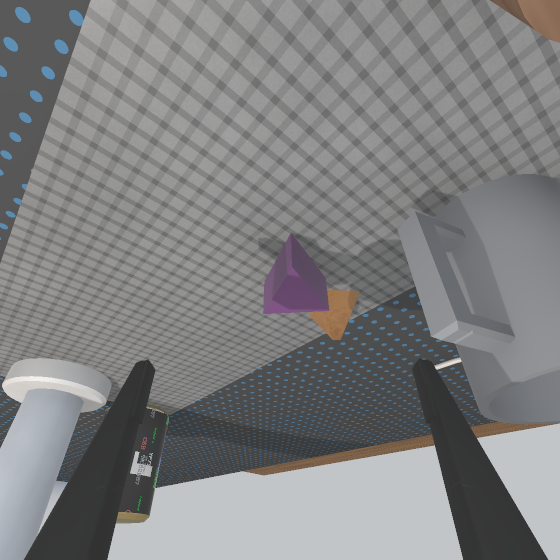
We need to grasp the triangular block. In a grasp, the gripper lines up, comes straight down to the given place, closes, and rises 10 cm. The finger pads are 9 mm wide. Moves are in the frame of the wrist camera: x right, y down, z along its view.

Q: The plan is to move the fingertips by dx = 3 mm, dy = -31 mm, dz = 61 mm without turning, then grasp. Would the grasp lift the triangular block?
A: Yes

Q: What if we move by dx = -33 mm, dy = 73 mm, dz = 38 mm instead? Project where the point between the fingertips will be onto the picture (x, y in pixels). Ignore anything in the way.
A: (215, 493)

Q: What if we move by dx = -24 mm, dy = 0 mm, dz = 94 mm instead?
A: (245, 328)

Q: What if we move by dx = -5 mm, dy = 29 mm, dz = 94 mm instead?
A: (274, 372)

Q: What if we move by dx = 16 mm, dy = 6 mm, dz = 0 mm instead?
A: (325, 379)
